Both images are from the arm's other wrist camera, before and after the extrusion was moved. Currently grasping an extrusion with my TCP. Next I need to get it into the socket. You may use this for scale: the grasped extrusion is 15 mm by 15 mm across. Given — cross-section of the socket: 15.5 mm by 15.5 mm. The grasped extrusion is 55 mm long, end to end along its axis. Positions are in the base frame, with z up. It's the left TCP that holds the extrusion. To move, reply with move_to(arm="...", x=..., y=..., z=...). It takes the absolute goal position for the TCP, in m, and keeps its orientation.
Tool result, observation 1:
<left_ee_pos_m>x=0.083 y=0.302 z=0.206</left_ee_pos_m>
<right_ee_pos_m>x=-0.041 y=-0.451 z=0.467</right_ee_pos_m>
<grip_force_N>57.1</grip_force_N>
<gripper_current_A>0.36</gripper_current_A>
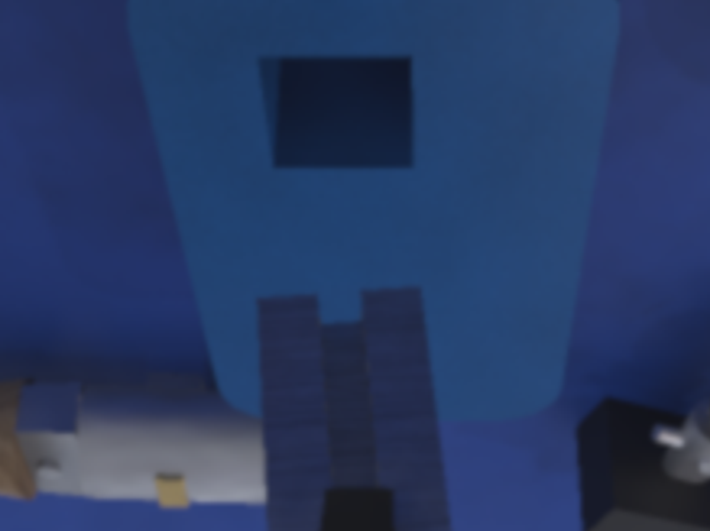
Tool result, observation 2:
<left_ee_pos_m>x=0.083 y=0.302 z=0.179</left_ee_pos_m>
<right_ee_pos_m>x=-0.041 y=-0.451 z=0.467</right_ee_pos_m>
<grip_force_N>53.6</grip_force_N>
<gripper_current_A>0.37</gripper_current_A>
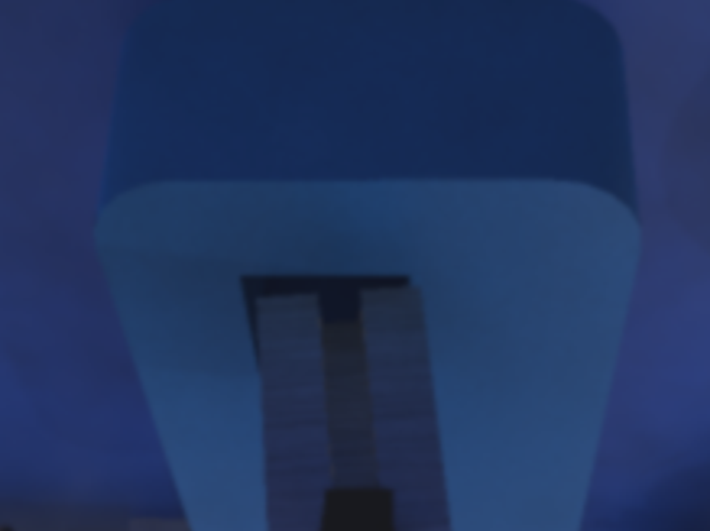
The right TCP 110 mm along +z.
move_to(arm="right", x=-0.041, y=-0.451, z=0.577)

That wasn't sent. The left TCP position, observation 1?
x=0.083 y=0.302 z=0.206

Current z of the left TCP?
0.179 m
